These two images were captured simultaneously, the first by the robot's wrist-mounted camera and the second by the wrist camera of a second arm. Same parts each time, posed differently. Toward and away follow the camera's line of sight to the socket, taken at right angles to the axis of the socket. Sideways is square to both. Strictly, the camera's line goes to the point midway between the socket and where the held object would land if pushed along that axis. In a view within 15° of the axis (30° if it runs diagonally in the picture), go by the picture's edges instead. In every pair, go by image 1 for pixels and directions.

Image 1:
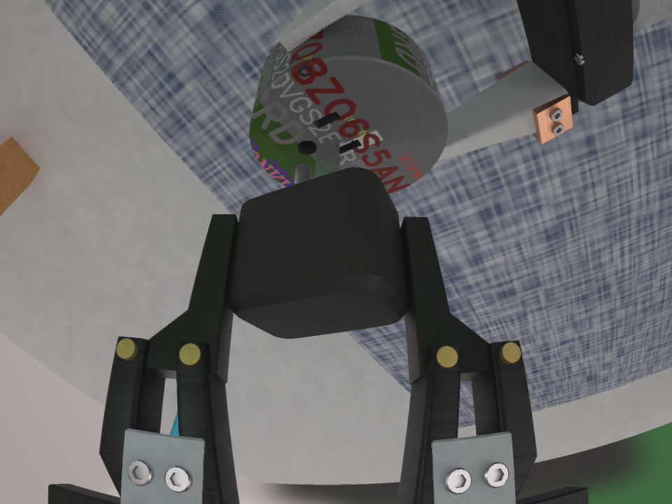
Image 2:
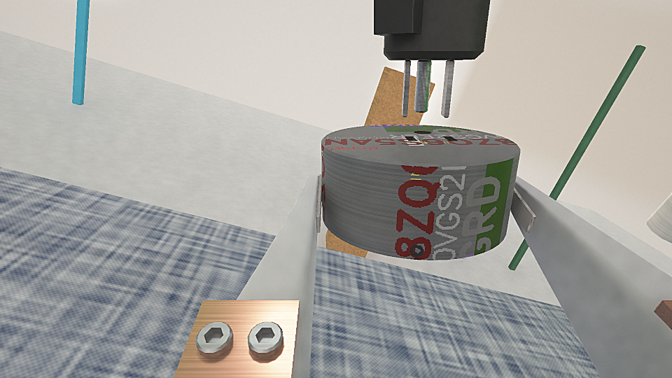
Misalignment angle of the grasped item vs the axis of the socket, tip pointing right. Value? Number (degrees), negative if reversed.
0

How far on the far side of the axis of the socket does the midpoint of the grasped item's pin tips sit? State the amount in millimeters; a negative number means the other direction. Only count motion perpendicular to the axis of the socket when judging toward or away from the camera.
2

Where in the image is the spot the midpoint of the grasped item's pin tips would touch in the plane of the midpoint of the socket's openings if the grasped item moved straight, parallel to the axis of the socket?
(321, 145)

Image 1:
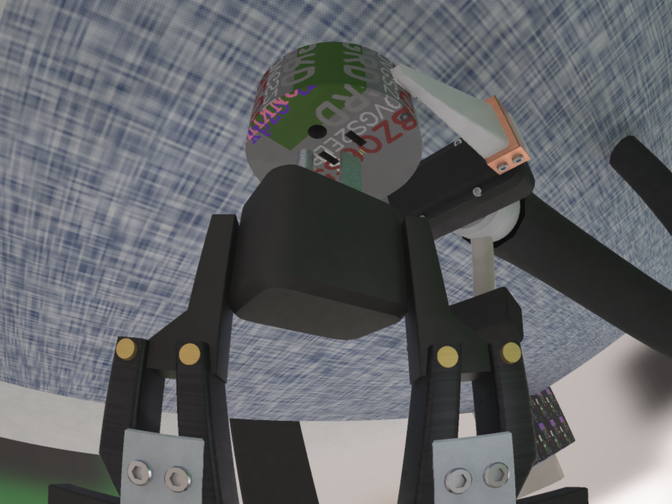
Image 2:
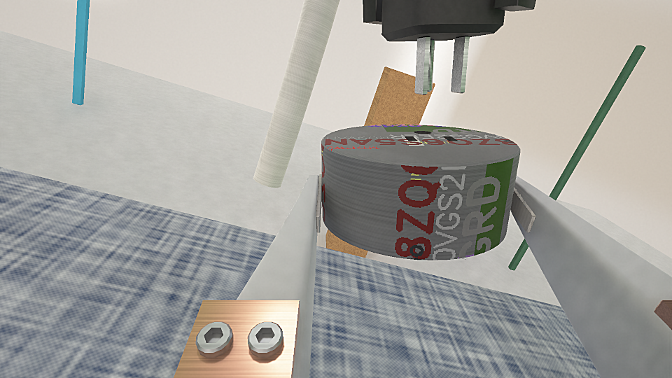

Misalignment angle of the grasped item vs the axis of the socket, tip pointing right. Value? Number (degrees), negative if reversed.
1

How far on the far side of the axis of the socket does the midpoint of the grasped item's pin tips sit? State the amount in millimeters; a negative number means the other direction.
-5

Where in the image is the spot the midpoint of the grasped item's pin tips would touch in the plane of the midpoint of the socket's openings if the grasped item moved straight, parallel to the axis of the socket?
(323, 130)

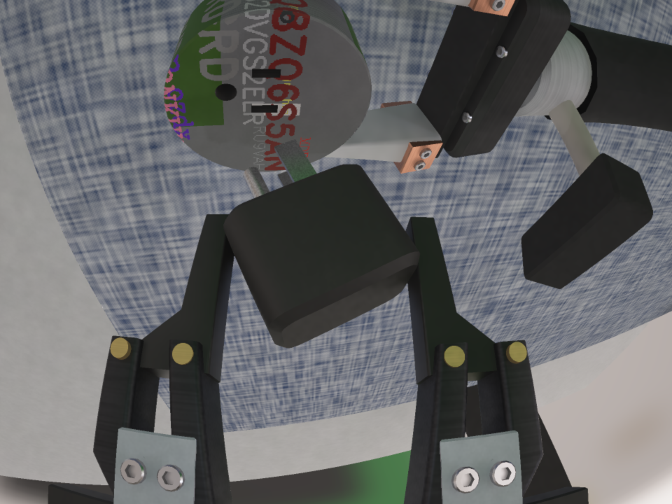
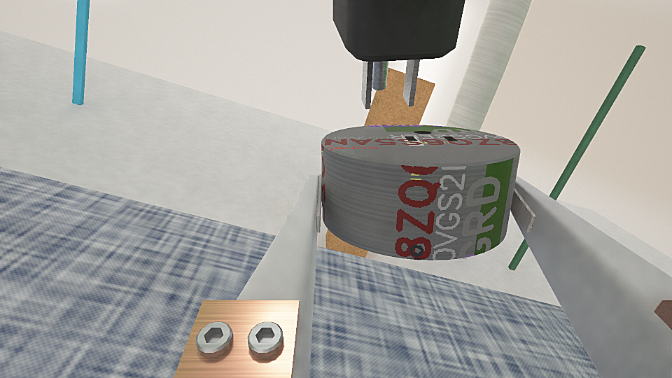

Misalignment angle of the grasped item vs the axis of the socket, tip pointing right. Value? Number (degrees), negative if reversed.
-20

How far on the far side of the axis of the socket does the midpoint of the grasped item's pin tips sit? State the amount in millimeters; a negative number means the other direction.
16

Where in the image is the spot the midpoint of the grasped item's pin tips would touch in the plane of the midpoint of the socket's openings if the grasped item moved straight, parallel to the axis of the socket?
(267, 132)

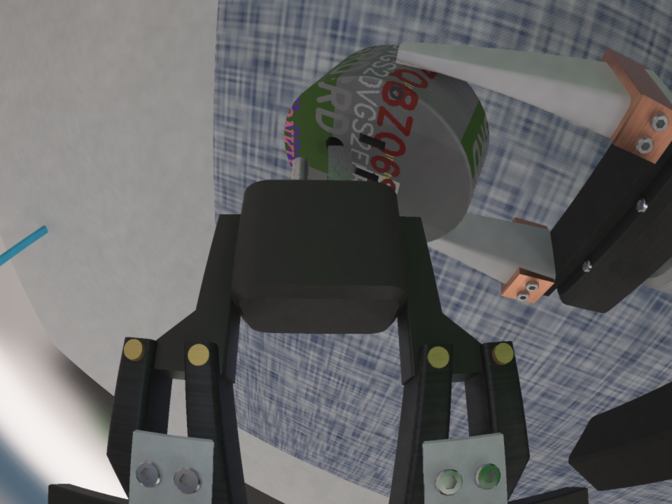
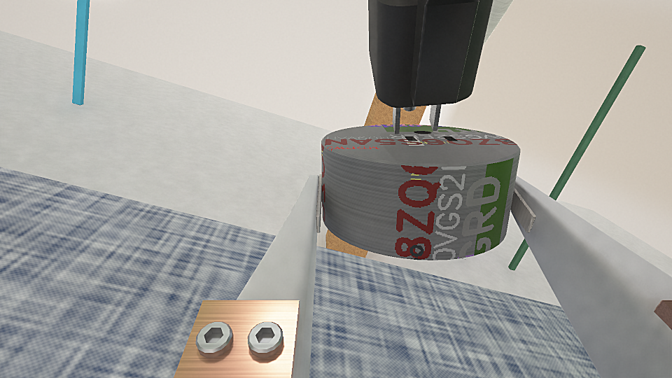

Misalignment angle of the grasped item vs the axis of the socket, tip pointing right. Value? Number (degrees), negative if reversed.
-28

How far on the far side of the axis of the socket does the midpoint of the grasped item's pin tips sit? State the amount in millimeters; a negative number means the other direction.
7

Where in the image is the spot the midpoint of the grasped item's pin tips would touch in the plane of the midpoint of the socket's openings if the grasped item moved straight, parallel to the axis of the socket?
(328, 153)
